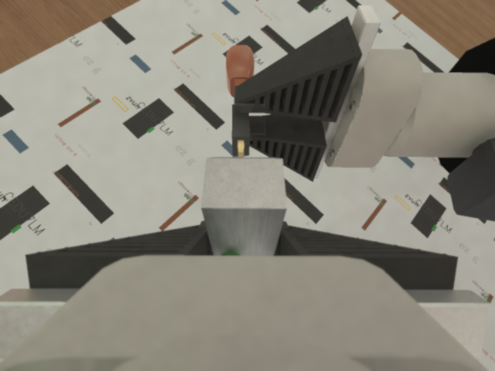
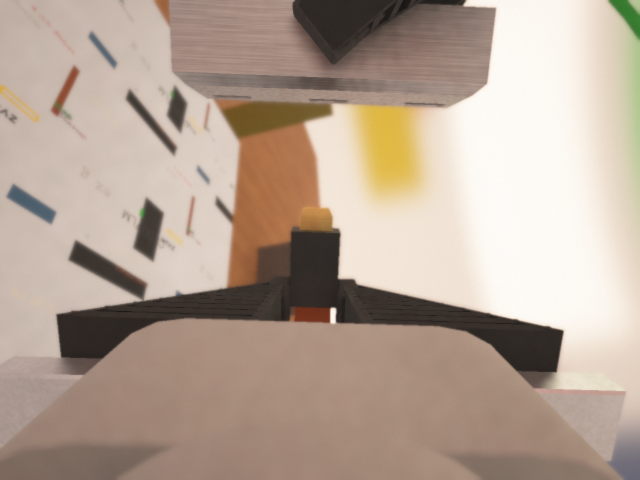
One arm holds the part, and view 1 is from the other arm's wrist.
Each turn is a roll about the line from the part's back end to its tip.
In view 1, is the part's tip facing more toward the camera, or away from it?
toward
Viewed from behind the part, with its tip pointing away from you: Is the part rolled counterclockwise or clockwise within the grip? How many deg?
0 deg
